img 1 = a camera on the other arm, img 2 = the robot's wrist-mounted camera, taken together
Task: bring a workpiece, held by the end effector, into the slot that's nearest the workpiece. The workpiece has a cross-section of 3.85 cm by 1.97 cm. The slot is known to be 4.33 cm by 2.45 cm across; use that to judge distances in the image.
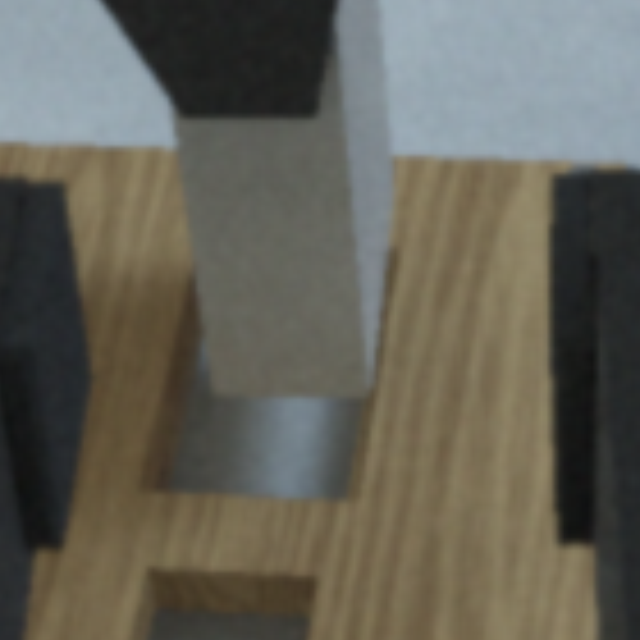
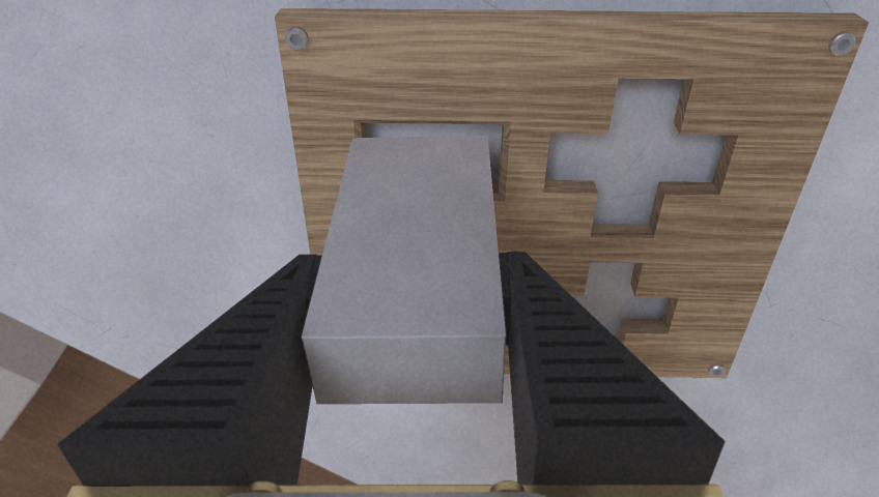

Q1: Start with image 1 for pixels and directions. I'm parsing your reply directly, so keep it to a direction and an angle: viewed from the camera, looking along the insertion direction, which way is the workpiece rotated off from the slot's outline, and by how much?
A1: counterclockwise 2°
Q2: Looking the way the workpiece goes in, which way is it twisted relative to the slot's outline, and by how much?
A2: Counterclockwise, 2°
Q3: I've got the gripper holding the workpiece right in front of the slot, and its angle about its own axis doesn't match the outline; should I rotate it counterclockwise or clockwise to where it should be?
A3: Rotate it 2° clockwise.
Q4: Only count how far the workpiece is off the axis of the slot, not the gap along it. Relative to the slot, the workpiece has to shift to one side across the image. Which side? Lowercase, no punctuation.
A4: left
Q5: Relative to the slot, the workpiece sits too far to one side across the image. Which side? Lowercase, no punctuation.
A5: right
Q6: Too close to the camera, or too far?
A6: Too far.
